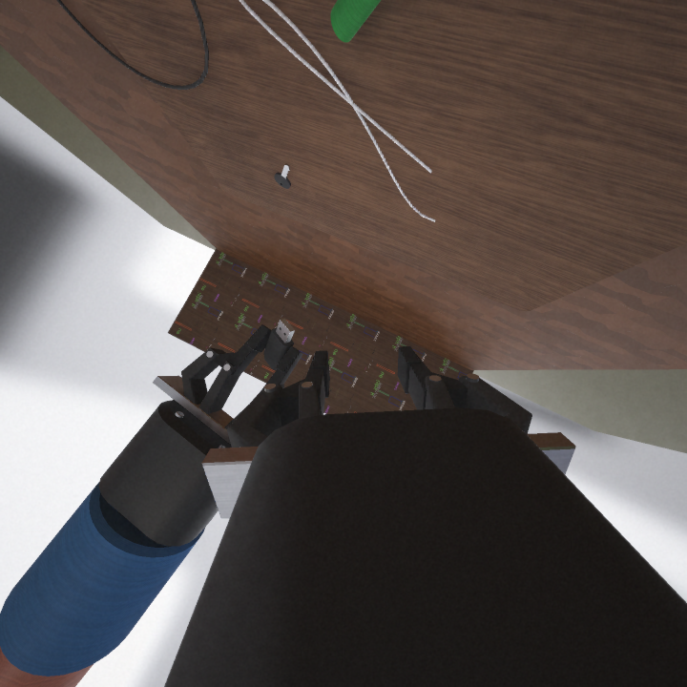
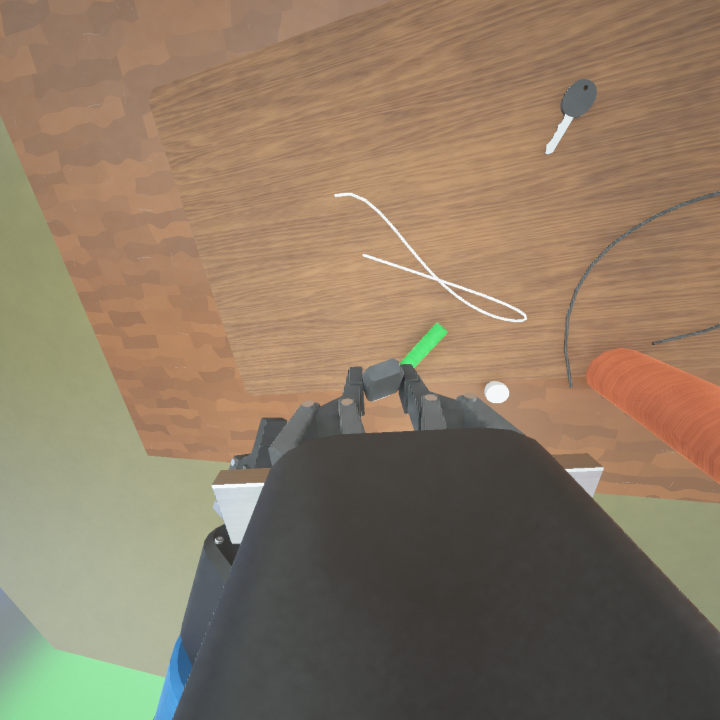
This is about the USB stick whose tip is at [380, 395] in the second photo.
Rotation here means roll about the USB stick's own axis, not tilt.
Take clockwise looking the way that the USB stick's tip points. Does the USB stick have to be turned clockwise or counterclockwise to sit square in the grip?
Clockwise

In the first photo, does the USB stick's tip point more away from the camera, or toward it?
Toward

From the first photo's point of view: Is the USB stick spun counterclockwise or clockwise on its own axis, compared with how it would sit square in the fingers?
Clockwise
